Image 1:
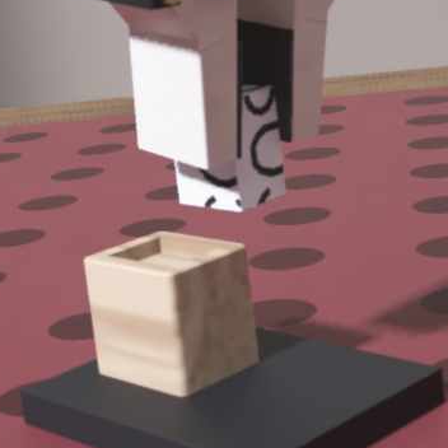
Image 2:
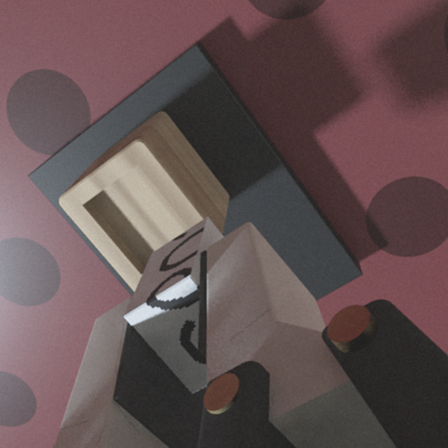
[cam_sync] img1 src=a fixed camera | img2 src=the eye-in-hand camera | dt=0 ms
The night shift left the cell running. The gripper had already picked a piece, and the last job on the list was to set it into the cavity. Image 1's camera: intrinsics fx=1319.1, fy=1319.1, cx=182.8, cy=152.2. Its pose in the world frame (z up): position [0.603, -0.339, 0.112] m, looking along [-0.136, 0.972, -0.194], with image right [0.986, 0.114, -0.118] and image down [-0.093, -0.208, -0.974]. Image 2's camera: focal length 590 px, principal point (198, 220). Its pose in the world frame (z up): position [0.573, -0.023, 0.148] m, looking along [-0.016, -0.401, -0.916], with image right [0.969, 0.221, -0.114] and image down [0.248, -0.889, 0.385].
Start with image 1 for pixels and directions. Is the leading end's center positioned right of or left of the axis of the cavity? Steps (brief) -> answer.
Leading end at (233, 199), cavity at (164, 251)
Gap along the axis ≈ 10.1 mm
Pushed straight in, it lands at (238, 246)
Its miss has a component of 74.4 px right
Scale that way ≈ 4.79 px/mm
Offset = 74.4 / 4.79 = 15.5 mm
Answer: right

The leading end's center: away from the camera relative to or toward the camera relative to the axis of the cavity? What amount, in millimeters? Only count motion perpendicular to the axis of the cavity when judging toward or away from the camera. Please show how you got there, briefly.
Image 1: leading end at (233, 199), cavity at (164, 251)
Image 2: leading end at (207, 269), cavity at (139, 221)
Let g be the gap along the axis, d the offset away from image 1's camera, and s the offset to the right in image 1
s ≈ 15.5 mm
In image 1 it looks 8.7 mm out along the axis: 0.96 g + 0.26 d - 0.01 s = 8.7
In image 2 it looks 1.9 mm out along the axis: 0.44 g - 0.83 d - 0.35 s = 1.9
Solving: g = 10.2 mm, d = -3.4 mm
Answer: toward, 3.4 mm

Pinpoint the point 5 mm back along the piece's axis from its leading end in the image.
(230, 176)

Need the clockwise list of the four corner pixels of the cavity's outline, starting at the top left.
(107, 255), (159, 236), (221, 247), (169, 267)

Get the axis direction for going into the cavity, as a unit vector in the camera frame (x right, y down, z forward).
[0.12, 0.97, 0.19]

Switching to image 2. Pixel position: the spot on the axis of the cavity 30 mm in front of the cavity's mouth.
(100, 294)

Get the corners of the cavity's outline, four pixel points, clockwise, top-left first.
(82, 205), (137, 164), (196, 238), (141, 274)

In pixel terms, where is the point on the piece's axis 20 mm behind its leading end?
(193, 328)

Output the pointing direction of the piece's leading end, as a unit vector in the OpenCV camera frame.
[0.13, -0.39, 0.91]

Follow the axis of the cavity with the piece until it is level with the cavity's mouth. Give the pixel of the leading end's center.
(212, 246)
